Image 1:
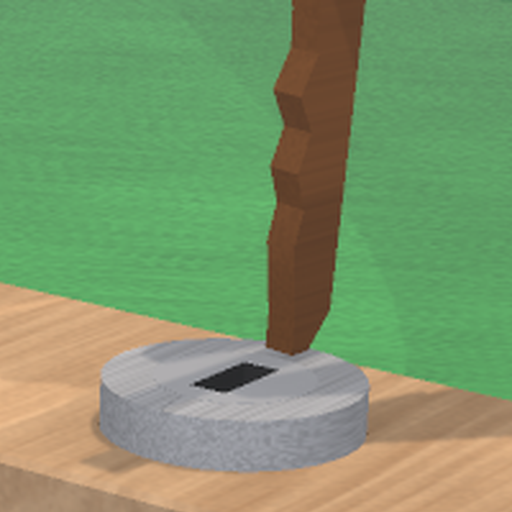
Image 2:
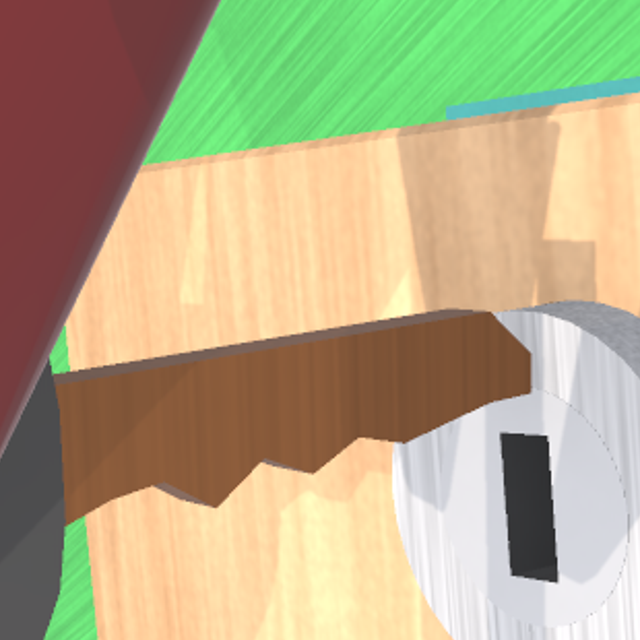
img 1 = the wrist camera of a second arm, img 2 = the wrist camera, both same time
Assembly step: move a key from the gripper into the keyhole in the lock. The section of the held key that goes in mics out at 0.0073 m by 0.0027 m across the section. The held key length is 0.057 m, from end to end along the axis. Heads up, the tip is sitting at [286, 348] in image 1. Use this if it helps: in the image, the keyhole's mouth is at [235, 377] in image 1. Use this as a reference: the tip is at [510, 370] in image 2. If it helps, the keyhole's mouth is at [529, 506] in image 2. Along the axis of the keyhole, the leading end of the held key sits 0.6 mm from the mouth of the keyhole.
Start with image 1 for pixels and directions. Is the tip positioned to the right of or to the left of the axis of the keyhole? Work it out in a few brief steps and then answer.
Tip at [286, 348], keyhole at [235, 377]
Gap along the axis ≈ 0.6 mm
Pushed straight in, it lands at [286, 356]
Its miss has a component of 49.9 px to the right
Scale that way ≈ 12.36 px/mm
Offset = 49.9 / 12.36 = 4.0 mm
=> Right
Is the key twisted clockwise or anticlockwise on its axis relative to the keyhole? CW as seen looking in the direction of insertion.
Clockwise
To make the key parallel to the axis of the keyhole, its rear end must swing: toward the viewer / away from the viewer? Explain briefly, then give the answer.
If it were straight, the key would be seen about 73° from end-on
It's seen about 71° from end-on
Its rear end leans 73 - 71 = 2° toward the viewer, so its tip points away from the viewer
=> Away
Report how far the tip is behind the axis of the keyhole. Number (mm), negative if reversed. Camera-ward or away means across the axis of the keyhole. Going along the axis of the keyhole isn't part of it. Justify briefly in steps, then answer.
Image 1: tip at [286, 348], keyhole at [235, 377]
Image 2: tip at [510, 370], keyhole at [529, 506]
Let g be the gap along the axis, d the offset away from image 1's camera, and s the offset to the right in image 1
s ≈ 4.0 mm
In image 1 it looks 2.5 mm out along the axis: 0.95 g + 0.3 d = 2.5
In image 2 it looks -7.3 mm across the axis (down is positive): -0.95 d - 0.31 s = -7.3
Solving: g = 0.6 mm, d = 6.4 mm
=> 6.4
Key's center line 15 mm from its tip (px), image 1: [305, 168]
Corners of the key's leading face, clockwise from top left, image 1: [265, 347], [281, 341], [307, 350], [291, 356]
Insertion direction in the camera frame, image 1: [-0.04, 0.90, 0.42]
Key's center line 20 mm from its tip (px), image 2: [219, 426]
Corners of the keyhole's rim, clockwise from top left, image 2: [500, 432], [548, 435], [559, 583], [510, 575]
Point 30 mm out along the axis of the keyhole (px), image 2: [57, 611]
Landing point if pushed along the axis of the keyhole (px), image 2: [519, 369]
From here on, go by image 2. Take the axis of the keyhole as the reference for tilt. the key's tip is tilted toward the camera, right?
no
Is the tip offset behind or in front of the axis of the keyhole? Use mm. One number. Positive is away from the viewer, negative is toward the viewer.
-1.5
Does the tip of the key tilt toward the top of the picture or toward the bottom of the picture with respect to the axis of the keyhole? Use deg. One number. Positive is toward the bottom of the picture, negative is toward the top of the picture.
-1
